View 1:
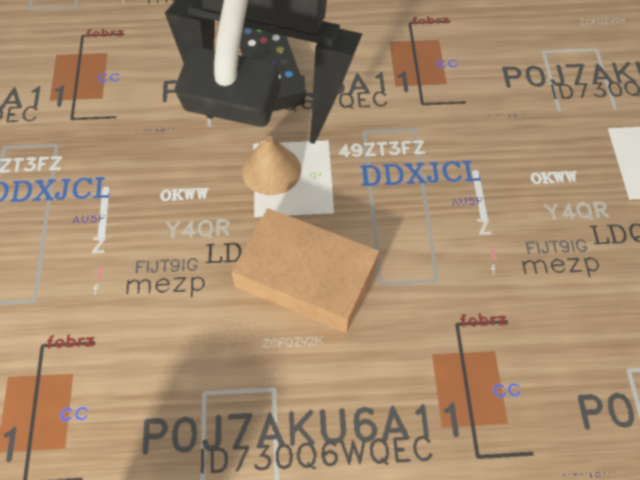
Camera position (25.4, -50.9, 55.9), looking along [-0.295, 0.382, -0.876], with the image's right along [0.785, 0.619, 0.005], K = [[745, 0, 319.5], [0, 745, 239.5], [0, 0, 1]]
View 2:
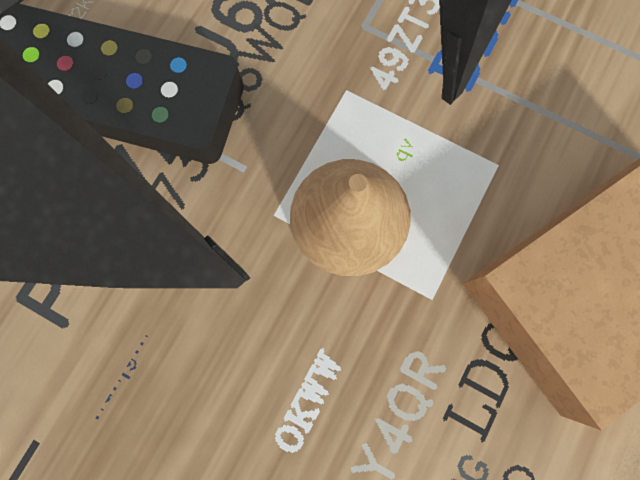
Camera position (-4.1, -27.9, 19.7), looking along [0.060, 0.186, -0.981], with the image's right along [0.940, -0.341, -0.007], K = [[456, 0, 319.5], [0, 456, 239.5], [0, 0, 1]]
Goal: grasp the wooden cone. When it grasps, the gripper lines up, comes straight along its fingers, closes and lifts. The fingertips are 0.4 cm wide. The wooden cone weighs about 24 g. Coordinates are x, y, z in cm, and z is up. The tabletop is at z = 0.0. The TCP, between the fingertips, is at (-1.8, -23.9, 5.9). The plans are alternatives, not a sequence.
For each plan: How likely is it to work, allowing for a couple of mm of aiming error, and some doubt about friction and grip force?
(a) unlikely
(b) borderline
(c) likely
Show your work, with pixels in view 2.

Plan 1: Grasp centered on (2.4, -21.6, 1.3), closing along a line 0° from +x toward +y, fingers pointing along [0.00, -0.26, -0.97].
Open fingertips: (322, 170) and (505, 106)
Their height above the table: 1.3 cm
Way in: a finger hits the wooden cone at (323, 172).
Answer: a

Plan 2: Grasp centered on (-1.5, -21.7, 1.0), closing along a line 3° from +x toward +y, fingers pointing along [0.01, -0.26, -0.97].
Open fingertips: (237, 207) and (419, 135)
Their height above the table: 1.0 cm
Way in: clear.
The fingers overlap it by 0.5 cm from their tips.
They only catch its edge, so the first finger pushes it aside.
Answer: a
